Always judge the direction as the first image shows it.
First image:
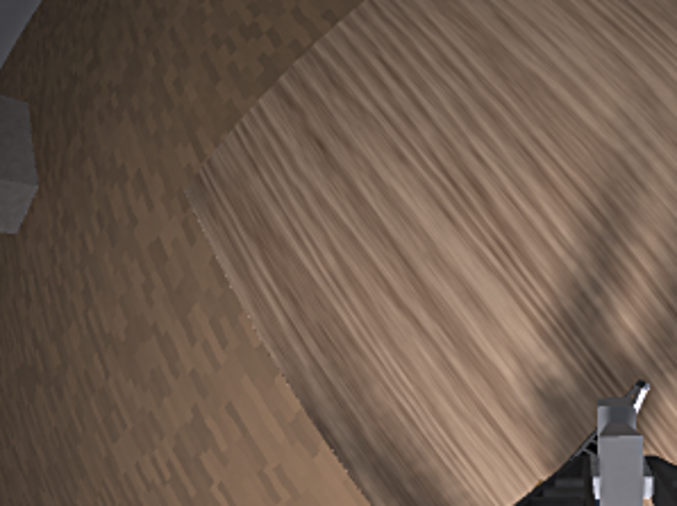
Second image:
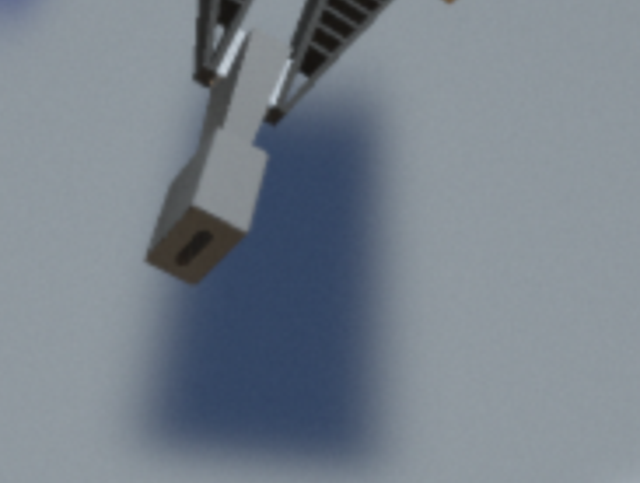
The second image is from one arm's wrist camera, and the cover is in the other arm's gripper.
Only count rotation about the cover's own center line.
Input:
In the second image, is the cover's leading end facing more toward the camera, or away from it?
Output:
Toward
